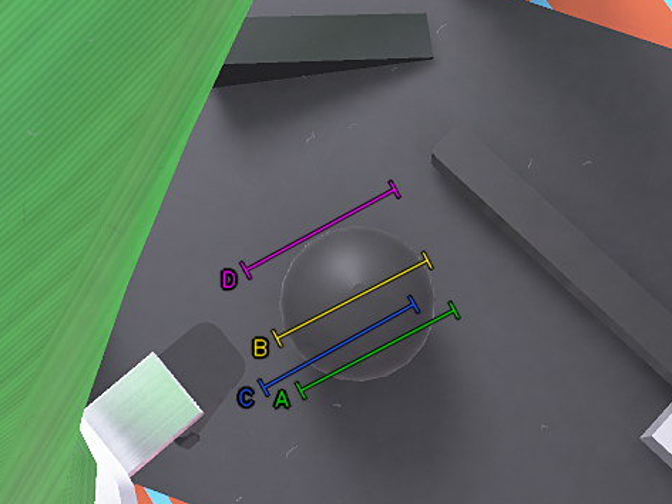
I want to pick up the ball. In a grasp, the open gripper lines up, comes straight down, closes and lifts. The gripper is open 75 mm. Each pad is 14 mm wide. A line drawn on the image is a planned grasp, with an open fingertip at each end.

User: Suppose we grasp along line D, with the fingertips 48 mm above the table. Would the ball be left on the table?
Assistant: Yes
